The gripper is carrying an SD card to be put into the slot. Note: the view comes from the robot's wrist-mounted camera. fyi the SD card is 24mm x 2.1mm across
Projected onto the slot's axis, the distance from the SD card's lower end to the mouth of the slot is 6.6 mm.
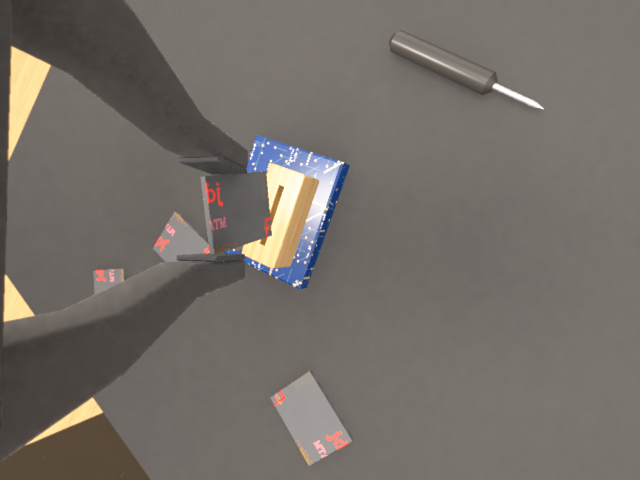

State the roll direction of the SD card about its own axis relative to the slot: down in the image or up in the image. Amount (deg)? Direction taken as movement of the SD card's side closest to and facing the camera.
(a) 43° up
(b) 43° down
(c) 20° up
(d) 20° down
c
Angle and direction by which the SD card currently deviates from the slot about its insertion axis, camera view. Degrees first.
20° counterclockwise
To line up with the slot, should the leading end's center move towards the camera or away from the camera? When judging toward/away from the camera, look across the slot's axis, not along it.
Away
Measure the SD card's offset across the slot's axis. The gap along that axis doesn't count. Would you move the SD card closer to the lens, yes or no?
No
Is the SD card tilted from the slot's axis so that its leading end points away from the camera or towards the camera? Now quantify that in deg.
Towards, 2°
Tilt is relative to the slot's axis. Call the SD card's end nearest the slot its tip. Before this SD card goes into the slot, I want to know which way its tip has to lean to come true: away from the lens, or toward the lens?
Away from the lens
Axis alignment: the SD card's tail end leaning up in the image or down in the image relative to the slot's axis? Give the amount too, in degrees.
Down, 12°
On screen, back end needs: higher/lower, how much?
Higher, 12°
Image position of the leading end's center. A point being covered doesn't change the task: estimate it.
(267, 203)
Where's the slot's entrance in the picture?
(271, 215)
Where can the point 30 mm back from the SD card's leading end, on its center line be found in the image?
(211, 215)
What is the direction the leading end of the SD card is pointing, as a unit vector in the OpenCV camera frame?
[0.48, -0.19, 0.86]
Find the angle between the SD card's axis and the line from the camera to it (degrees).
35°
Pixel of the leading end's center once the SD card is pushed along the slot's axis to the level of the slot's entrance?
(276, 205)
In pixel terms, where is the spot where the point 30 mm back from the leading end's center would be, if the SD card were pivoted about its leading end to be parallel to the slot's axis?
(215, 194)
